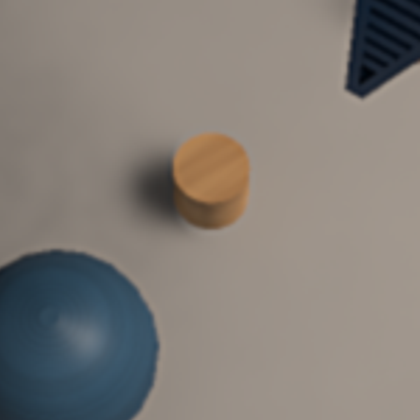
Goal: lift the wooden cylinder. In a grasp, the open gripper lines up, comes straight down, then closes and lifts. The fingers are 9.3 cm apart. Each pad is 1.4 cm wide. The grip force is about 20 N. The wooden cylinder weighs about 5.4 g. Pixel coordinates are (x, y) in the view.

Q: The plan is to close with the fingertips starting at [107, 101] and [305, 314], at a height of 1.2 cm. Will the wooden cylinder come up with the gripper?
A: Yes.
